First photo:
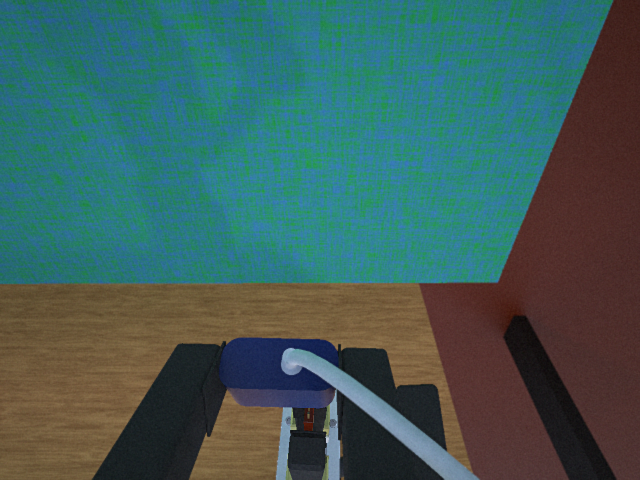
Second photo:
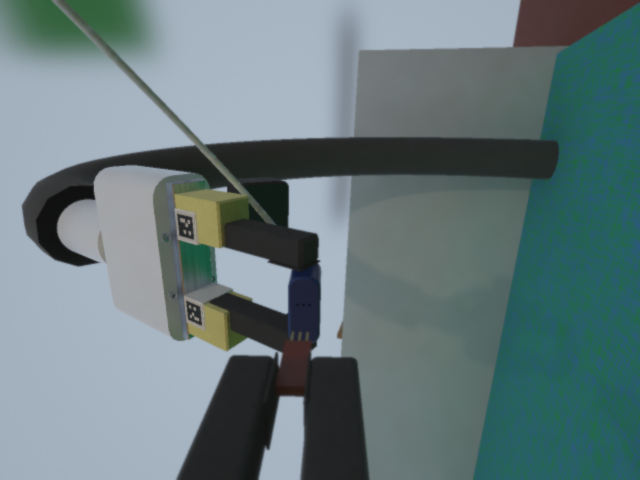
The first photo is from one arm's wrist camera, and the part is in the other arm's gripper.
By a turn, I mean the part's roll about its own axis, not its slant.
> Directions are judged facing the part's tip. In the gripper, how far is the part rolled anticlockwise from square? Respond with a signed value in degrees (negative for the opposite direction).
0
